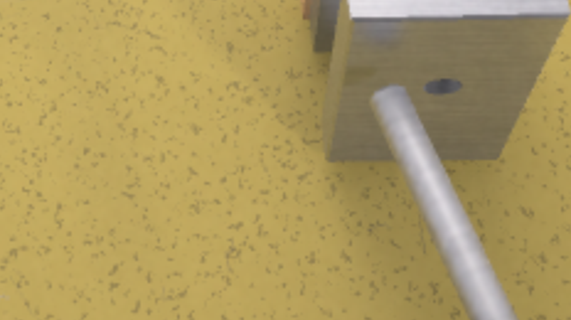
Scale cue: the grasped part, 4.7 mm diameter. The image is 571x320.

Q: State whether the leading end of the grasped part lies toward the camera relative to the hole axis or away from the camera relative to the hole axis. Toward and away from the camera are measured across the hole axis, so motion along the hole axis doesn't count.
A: toward
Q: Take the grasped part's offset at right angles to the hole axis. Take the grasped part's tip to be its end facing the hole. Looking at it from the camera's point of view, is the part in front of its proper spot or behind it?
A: front
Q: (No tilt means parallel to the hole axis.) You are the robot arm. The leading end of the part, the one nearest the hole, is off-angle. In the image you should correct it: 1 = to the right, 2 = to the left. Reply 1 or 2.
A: 1
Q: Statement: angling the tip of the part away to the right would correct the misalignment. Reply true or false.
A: true
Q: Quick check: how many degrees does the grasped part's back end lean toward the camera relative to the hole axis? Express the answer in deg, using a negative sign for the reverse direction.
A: 0.5
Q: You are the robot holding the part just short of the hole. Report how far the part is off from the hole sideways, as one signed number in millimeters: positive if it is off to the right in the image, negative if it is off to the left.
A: -7.0 mm
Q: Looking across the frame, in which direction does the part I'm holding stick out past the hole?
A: To the left.
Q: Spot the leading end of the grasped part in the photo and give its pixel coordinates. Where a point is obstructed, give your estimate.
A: [385, 93]
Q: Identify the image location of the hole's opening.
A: [442, 86]
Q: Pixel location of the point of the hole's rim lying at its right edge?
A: [462, 85]
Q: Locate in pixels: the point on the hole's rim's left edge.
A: [423, 88]
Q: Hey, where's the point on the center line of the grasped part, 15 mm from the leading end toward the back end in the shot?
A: [443, 214]
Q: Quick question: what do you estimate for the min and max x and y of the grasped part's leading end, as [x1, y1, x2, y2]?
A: [371, 84, 399, 101]
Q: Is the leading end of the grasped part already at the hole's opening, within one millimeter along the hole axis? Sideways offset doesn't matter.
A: no
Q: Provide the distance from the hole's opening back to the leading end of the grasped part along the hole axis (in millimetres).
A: 3.5
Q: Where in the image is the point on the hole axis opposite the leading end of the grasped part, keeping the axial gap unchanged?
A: [447, 113]
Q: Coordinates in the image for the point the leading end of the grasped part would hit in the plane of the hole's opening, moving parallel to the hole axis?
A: [381, 65]
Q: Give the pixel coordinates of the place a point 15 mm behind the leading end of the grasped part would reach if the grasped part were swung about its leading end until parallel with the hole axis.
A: [405, 223]
